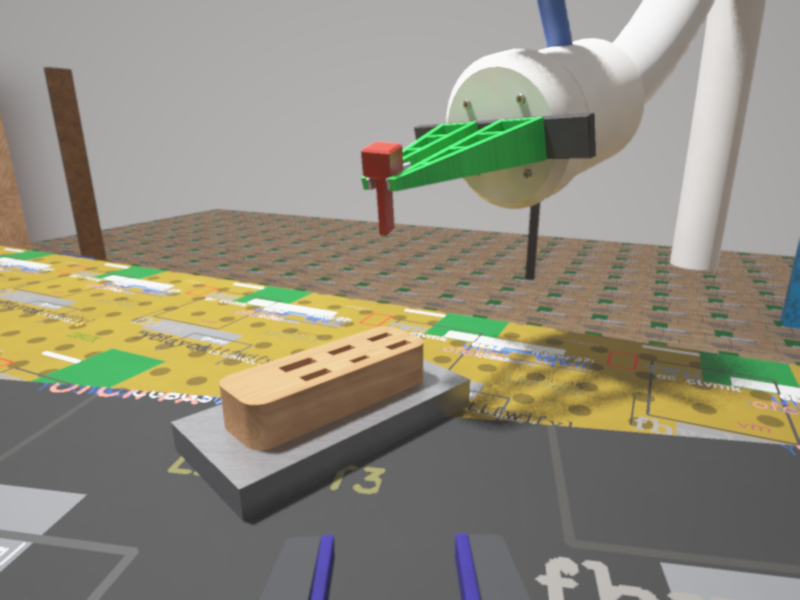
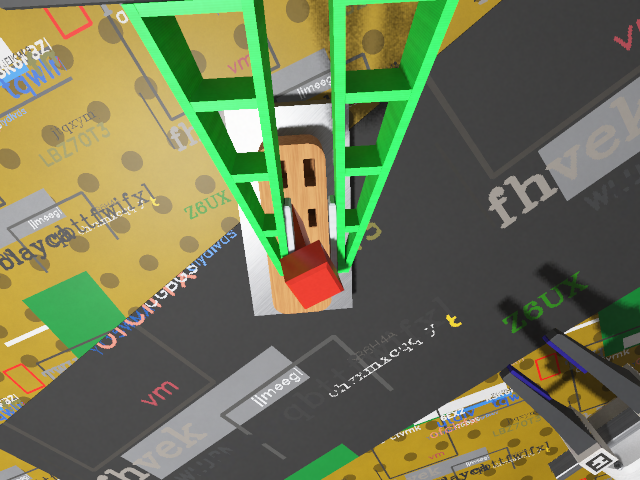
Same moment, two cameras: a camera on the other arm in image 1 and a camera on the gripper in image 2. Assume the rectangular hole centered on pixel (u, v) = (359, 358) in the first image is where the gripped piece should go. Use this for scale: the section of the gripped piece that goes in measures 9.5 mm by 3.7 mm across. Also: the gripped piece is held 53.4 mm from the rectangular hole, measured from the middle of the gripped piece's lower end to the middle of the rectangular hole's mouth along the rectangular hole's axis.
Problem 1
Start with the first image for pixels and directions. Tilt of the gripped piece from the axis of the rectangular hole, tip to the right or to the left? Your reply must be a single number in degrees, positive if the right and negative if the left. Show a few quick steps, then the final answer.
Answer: Tip at [387, 232]
30 mm back along its center line: [383, 168]
If it were straight, that would be at [386, 165]
The difference has a component of 3.6 px to the left
At about 2.28 px/mm, that's 3.6 / 2.28 = 1.6 mm
Its tail end leans asin(1.6 / 30) = 3° that way, so its tip points to the right
So: 3

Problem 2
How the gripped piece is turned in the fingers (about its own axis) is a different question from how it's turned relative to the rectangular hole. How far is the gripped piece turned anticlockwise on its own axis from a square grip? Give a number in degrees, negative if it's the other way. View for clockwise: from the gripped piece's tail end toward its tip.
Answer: 21

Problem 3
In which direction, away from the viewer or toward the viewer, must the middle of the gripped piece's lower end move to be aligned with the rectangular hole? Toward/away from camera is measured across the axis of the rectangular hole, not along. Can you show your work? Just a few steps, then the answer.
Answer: The first image: tip at [387, 232], rectangular hole at [359, 358]
The second image: tip at [293, 214], rectangular hole at [312, 218]
Let g be the gap along the axis, d the offset away from the first image's camera, and s the offset to the right in the first image
s ≈ 13.7 mm
In the first image it looks 57.8 mm out along the axis: 0.91 g + 0.41 d - 0.01 s = 57.8
In the second image it looks -2.1 mm out along the axis: 0.4 g - 0.64 d - 0.66 s = -2.1
Solving: g = 53.5 mm, d = 22.6 mm
So: Toward

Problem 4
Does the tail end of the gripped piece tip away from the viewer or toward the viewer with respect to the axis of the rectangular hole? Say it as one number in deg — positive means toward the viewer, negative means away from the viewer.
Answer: 13

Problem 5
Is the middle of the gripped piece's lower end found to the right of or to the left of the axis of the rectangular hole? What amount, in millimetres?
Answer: 13.7 mm right

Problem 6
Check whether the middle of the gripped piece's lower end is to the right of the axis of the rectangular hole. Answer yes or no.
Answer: Yes

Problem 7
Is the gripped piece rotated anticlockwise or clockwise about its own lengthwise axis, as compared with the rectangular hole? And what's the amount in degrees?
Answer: 23° anticlockwise
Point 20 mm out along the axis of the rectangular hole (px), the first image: [358, 317]
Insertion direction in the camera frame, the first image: [0.00, 0.95, 0.32]
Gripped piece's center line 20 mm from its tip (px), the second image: [303, 247]
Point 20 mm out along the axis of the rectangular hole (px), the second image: [315, 235]
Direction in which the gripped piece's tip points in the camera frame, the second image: [-0.22, -0.59, 0.78]
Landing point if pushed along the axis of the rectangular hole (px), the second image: [291, 171]
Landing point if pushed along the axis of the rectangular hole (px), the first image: [388, 339]
